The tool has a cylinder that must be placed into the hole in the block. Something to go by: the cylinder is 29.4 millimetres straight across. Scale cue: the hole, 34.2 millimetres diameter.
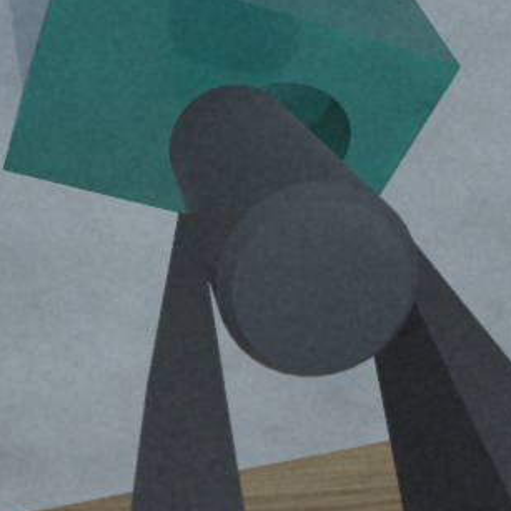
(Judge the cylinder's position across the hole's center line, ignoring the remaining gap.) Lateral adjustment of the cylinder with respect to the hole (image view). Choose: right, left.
Right
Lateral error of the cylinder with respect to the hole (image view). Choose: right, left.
Left
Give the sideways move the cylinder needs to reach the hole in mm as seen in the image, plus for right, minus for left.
+11 mm
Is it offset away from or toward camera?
Toward
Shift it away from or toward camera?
Away
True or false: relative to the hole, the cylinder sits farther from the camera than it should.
False
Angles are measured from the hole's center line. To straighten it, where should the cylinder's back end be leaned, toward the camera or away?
It should be leaned away from the camera.
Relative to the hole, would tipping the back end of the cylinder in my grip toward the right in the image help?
No
